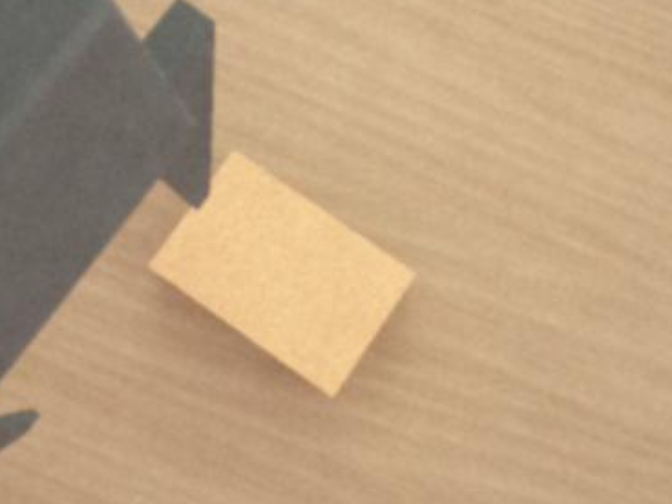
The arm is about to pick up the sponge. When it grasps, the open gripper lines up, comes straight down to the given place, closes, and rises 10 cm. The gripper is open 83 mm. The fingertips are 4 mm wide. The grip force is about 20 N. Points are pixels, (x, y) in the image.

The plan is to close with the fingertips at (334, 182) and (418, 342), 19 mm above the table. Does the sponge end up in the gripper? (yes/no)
no
